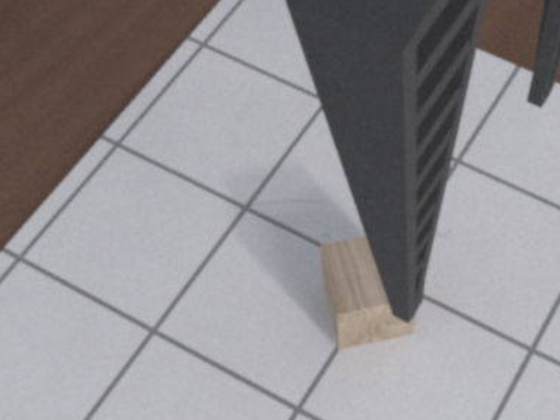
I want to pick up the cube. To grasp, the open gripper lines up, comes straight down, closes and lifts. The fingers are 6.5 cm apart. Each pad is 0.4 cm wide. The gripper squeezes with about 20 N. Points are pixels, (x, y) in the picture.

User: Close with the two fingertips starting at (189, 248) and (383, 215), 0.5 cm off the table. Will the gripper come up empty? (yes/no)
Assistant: yes
